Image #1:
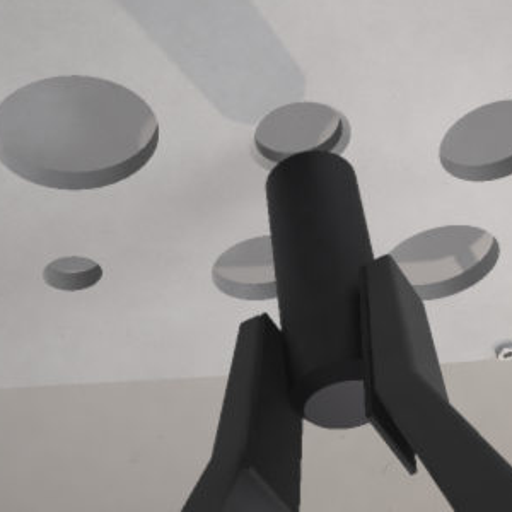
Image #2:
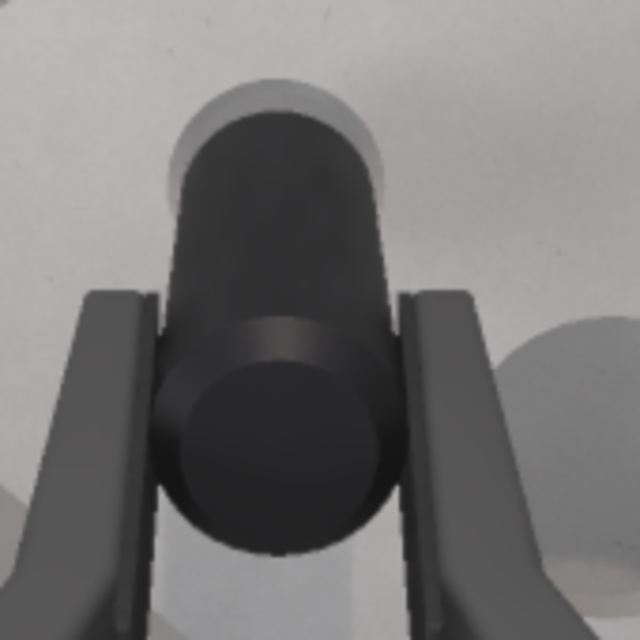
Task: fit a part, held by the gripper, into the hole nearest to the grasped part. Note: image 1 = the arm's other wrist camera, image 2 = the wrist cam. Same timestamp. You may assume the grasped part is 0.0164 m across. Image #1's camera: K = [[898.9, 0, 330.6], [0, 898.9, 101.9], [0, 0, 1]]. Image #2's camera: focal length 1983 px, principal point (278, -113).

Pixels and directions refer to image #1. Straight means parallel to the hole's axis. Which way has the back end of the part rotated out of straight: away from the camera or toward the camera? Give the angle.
Toward the camera, 4.7°
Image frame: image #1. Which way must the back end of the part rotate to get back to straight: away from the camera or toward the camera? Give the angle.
Away from the camera, 4.7°
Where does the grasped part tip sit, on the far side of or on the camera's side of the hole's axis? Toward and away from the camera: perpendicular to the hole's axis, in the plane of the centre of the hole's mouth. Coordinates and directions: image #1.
Far side
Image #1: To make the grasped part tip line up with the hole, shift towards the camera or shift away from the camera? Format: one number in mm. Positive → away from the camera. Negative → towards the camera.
-1.2
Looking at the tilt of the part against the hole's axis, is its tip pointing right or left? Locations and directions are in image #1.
Right
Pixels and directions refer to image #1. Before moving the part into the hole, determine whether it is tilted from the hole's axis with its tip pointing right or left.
Right
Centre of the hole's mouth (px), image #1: (299, 139)
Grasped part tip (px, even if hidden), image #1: (309, 176)
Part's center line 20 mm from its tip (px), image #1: (323, 261)
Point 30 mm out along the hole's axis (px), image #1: (328, 272)
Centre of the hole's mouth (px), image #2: (276, 186)
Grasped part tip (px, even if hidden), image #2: (277, 195)
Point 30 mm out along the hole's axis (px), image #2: (275, 288)
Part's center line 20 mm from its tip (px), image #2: (277, 287)
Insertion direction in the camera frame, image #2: [0.00, -0.10, 0.99]
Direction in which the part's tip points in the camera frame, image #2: [0.00, -0.19, 0.98]
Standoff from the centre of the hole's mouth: 8.2 mm
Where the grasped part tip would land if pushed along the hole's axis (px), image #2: (277, 172)
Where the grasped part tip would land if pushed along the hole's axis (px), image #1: (302, 143)
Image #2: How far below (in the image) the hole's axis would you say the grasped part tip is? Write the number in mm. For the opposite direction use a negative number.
-1.3
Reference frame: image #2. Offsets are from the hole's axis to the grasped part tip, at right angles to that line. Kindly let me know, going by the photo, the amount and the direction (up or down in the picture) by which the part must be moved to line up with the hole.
Down, 1.3 mm
